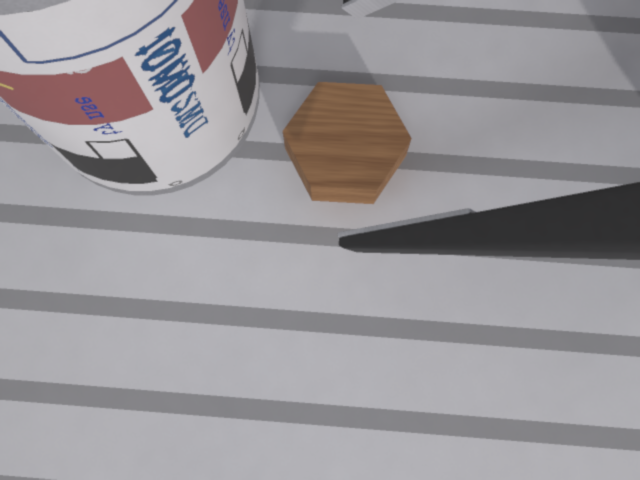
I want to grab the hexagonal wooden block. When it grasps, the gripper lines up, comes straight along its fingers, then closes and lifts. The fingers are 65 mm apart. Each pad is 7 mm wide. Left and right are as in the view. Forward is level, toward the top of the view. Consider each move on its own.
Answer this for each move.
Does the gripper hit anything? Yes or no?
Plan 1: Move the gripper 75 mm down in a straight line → Yes
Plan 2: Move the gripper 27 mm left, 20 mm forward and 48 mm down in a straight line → Yes
